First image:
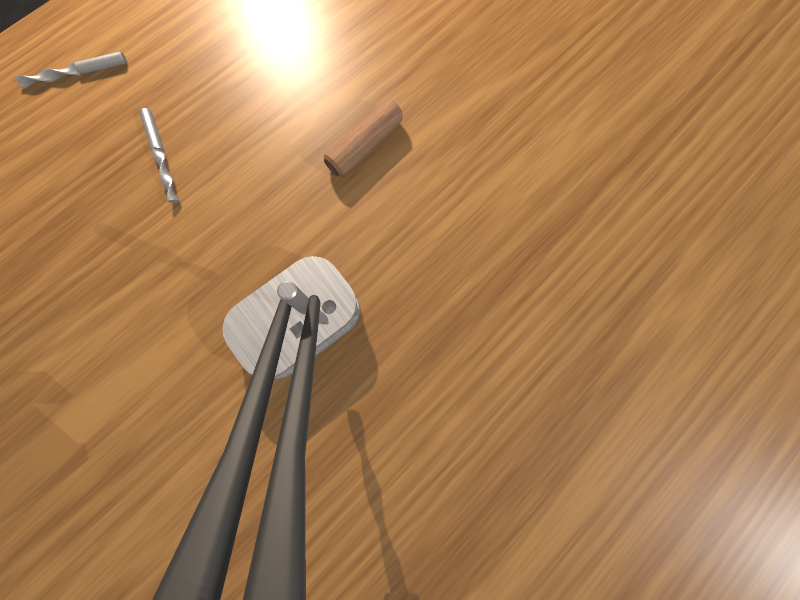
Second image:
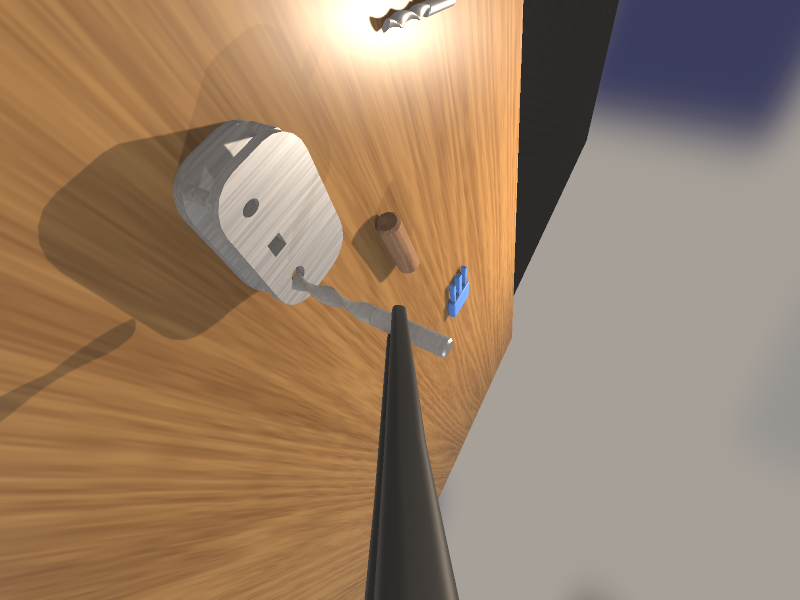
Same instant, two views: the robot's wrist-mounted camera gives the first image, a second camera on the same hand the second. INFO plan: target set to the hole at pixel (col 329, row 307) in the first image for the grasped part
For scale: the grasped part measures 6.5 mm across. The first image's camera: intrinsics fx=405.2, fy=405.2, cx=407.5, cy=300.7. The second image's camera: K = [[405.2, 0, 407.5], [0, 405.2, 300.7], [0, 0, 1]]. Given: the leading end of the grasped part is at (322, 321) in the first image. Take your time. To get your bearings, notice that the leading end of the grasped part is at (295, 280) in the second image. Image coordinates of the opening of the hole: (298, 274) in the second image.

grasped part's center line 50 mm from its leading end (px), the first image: (295, 297)
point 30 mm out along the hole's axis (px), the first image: (317, 292)
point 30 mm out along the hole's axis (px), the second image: (362, 302)
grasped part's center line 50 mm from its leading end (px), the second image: (415, 334)
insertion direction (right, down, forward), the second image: [-0.86, -0.35, 0.37]
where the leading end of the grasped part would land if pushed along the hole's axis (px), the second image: (282, 275)
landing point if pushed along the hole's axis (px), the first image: (324, 323)
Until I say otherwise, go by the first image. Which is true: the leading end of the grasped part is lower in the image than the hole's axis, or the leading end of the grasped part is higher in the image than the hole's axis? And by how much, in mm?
lower, 8 mm
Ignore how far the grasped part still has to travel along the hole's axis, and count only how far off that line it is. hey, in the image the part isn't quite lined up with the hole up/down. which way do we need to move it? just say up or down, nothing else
up
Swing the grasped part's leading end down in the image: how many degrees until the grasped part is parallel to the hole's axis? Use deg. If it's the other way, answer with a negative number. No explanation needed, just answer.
0
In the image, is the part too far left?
Yes
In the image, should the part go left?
No
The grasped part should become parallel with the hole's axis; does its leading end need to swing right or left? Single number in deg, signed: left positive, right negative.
0
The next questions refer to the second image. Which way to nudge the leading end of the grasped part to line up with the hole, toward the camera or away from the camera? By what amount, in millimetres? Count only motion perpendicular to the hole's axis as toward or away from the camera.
away, 8 mm
